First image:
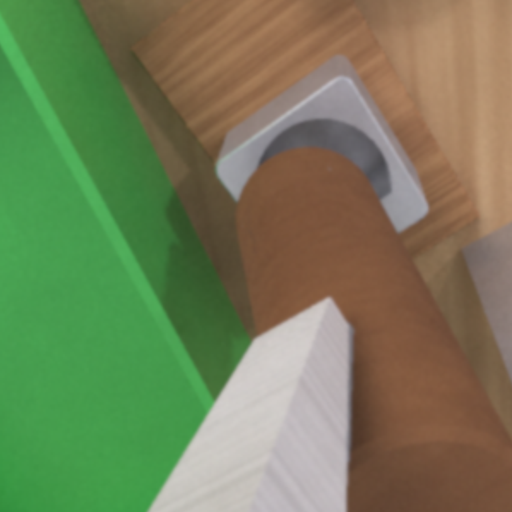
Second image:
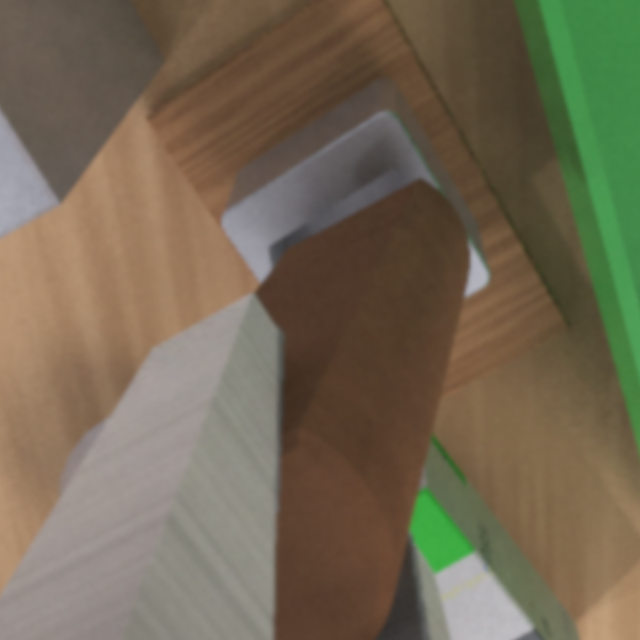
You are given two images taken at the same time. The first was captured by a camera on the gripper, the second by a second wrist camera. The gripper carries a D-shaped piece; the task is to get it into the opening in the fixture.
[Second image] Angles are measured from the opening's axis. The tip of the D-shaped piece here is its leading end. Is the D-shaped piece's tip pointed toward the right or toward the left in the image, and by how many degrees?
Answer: Toward the right, 8.1°

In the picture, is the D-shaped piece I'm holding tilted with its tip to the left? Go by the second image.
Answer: No

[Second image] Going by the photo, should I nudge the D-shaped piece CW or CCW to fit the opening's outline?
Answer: Nudge it 2.5° CCW.

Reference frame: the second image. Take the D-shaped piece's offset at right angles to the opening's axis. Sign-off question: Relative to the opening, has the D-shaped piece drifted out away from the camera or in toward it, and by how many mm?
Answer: In toward the camera, 2.0 mm

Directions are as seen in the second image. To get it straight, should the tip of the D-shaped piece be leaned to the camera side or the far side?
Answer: Lean it 3.8° to the camera side.

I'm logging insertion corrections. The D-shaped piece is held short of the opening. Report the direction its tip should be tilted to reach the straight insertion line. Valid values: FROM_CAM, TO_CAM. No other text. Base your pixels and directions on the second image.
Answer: TO_CAM

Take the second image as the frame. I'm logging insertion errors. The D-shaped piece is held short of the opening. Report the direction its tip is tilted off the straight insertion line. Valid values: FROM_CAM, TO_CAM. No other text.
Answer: FROM_CAM

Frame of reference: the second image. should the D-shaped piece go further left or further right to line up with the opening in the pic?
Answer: further left

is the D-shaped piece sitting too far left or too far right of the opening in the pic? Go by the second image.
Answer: too far right

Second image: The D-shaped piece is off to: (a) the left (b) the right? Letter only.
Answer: b
